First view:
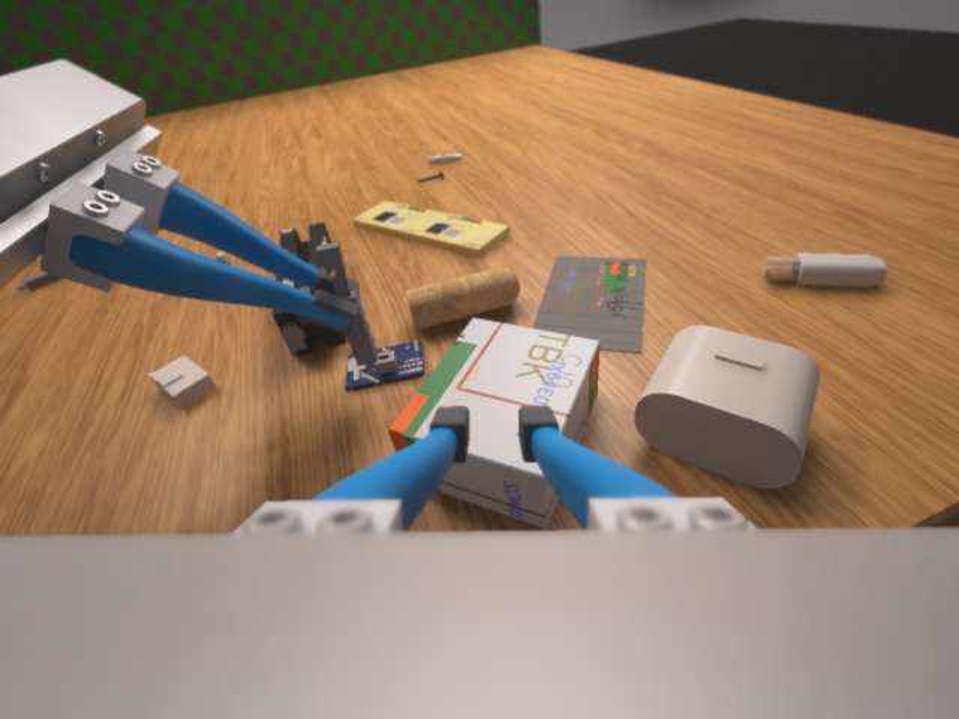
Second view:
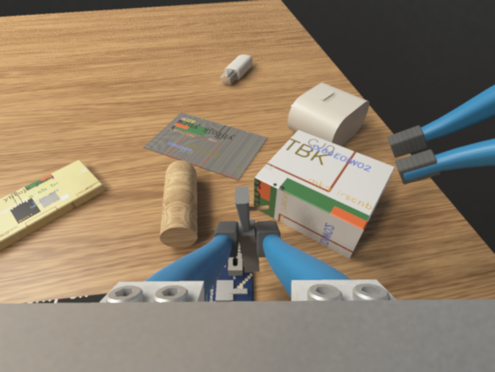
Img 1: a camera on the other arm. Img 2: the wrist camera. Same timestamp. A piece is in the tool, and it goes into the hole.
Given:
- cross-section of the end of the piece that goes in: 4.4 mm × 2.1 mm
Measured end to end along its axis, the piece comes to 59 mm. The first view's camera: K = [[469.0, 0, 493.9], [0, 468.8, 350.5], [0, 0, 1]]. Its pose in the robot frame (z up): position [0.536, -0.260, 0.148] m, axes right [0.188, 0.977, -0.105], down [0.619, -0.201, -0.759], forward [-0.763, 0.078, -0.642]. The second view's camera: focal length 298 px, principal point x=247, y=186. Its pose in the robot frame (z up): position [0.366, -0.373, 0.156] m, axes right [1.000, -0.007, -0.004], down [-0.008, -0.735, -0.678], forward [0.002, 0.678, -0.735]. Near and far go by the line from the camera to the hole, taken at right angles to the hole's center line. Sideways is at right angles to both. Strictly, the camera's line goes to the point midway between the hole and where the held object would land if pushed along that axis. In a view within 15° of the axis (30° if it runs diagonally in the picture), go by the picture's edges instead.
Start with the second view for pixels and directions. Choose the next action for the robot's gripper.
Swing the piece's top 4 degrees to the right, pivoting on its bottom. Shift the piece 9 mm to the left and 5 mm further from the camera. Then push it straight in.

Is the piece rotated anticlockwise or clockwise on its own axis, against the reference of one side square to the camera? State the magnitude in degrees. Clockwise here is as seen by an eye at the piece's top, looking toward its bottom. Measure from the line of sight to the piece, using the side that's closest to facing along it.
Unclear from this view: somewhere between 19 degrees clockwise and 13 degrees anticlockwise. I'd look again from closer, or from another side.

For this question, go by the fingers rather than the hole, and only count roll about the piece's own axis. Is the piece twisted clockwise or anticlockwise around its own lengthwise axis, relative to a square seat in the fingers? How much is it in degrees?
Hard to tell from this view: probably between 11 degrees clockwise and 21 degrees anticlockwise. I'd look again from closer, or from another side.

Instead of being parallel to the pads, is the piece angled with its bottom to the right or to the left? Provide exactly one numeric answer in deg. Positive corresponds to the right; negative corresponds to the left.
+4
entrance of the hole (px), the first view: x=383, y=357
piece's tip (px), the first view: x=371, y=368
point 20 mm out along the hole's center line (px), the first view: x=372, y=323
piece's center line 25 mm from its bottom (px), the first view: x=354, y=322
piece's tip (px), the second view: x=252, y=268
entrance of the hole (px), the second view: x=235, y=261
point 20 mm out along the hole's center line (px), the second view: x=233, y=241
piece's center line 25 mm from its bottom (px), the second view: x=248, y=243
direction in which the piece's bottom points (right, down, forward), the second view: [0.08, 0.67, 0.74]
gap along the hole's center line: 2 mm
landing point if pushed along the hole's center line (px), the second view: x=252, y=270
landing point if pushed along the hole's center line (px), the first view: x=372, y=372
